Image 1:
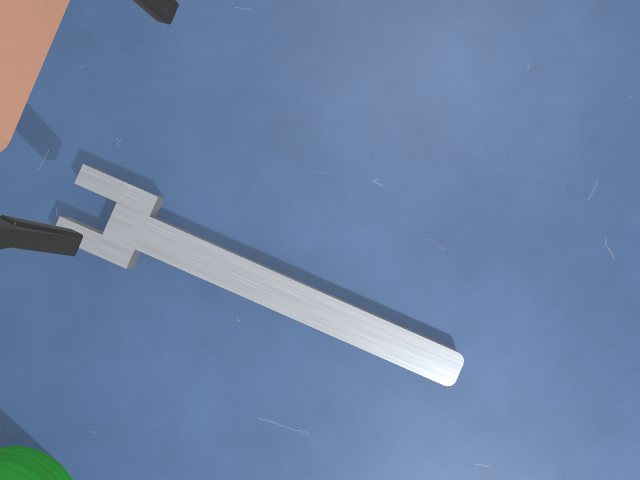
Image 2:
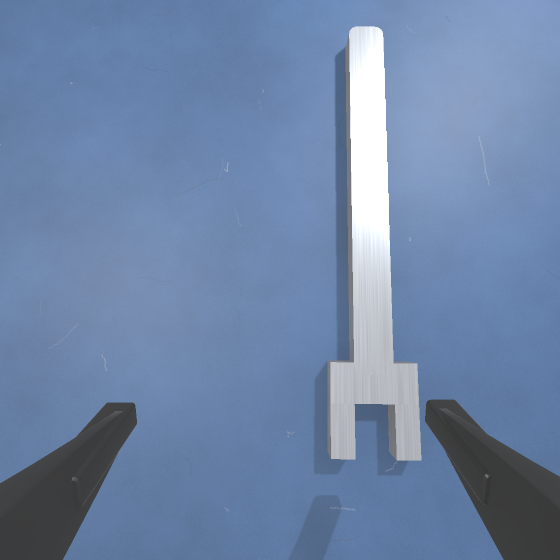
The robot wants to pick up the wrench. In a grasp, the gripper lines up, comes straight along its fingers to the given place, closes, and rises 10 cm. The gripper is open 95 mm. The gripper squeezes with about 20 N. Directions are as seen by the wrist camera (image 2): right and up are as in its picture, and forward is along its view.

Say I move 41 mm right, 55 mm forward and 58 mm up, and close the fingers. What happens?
It's held firmly, and lifts cleanly.

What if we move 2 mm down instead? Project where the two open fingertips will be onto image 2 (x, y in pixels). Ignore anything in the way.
(136, 418) and (425, 415)

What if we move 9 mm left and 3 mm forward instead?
(114, 410) and (396, 408)

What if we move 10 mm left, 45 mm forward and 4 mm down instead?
(155, 384) and (362, 382)

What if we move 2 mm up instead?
(136, 406) and (425, 403)

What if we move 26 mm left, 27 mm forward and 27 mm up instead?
(100, 322) and (333, 320)

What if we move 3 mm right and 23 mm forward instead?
(167, 391) and (406, 388)
